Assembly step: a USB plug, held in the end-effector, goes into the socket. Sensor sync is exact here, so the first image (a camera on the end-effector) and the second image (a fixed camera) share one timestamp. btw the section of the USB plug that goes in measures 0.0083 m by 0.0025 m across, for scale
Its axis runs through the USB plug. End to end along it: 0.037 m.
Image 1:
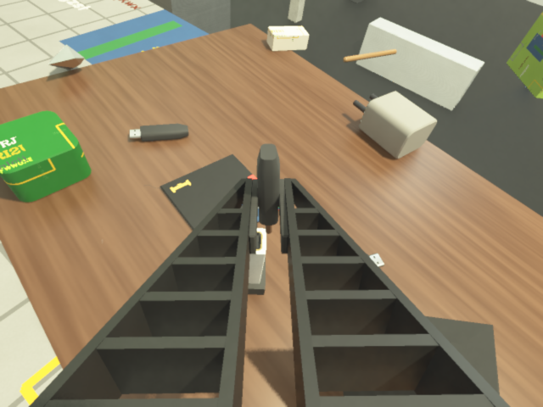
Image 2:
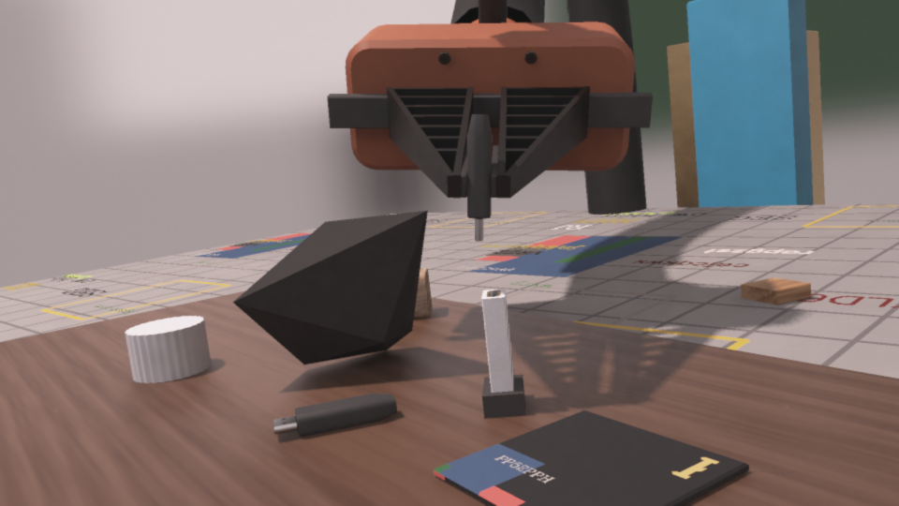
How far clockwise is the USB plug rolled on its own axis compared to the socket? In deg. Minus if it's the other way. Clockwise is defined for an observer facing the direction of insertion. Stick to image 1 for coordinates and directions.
0
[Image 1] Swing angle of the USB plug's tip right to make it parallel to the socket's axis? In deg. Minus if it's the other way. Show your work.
Tip at (268, 225)
30 mm back along its center line: (268, 169)
If it were straight, that would be at (278, 170)
The difference has a component of 10.5 px left
At about 3.23 px/mm, that's 10.5 / 3.23 = 3.3 mm
Its top leans asin(3.3 / 30) = 6° that way, so its tip points right
=> -6
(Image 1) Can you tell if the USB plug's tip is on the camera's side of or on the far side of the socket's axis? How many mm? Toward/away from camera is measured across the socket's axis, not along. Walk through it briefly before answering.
Image 1: tip at (268, 225), socket at (257, 240)
Image 2: tip at (479, 239), socket at (493, 293)
Let g be the gap along the axis, d the offset away from image 1's camera, and s the offset to the right in image 1
s ≈ 3.2 mm
In image 1 it looks 6.4 mm out along the axis: 0.53 g + 0.85 d - 0.02 s = 6.4
In image 2 it looks 16.7 mm out along the axis: 0.98 g - 0.2 d + 0.03 s = 16.7
Solving: g = 16.4 mm, d = -2.6 mm
=> Camera's side, 2.6 mm
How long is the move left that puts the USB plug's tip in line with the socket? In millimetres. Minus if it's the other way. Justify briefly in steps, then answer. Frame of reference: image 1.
Tip at (268, 225), socket at (257, 240)
Gap along the axis ≈ 16.4 mm
Pushed straight in, it lands at (264, 247)
Its miss has a component of 7.6 px right
Scale that way ≈ 2.36 px/mm
Offset = 7.6 / 2.36 = 3.2 mm
=> 3.2
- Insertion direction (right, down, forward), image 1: [-0.12, 0.61, 0.79]
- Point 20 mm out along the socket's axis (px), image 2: (487, 228)
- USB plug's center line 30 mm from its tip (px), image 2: (479, 139)
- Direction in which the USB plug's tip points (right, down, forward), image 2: [0.00, 0.99, 0.15]
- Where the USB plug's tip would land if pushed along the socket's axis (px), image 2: (484, 292)
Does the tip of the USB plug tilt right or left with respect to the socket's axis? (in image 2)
Left
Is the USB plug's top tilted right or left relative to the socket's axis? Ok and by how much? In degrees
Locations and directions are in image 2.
Right, 6°
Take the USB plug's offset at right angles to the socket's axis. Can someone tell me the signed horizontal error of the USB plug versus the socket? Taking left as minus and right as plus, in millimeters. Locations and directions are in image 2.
-2.7 mm
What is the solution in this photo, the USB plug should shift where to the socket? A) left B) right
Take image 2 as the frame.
B
